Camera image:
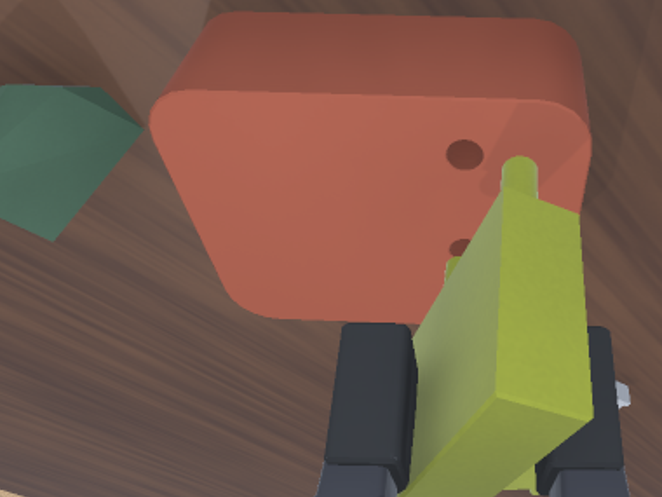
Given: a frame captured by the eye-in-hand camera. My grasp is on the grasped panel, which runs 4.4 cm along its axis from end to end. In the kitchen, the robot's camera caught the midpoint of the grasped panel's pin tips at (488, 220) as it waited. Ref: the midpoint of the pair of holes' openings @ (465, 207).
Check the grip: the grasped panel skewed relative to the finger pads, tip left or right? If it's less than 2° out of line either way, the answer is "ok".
Right

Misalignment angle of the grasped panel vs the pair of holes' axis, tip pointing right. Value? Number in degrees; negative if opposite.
1

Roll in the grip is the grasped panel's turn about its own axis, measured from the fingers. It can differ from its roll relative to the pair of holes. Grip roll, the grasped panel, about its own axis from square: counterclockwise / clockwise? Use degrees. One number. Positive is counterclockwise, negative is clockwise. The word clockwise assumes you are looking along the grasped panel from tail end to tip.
-23

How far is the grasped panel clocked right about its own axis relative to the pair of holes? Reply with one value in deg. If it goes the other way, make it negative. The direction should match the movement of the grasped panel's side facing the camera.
23

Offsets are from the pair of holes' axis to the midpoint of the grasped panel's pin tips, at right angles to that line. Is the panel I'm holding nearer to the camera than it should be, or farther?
It's nearer than it should be.

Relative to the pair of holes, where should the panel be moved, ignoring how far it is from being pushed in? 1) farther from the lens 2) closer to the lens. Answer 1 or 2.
1
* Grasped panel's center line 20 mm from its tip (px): (481, 317)
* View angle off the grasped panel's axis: 43°
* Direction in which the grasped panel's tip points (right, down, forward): [0.06, -0.78, 0.62]

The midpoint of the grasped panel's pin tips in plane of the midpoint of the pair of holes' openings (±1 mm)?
No
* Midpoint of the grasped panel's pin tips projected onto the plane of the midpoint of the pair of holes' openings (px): (489, 171)
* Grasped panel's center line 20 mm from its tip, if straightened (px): (484, 316)
